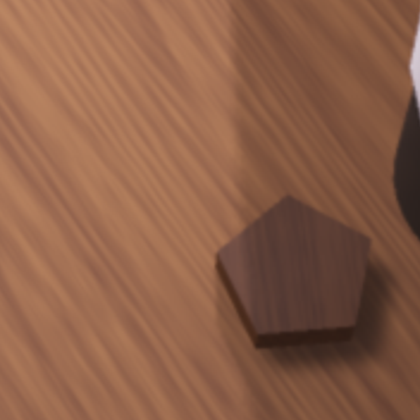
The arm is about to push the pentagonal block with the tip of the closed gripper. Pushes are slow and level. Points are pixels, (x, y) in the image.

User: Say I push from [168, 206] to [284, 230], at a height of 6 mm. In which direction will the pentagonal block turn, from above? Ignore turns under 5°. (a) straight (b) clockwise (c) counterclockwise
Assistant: b
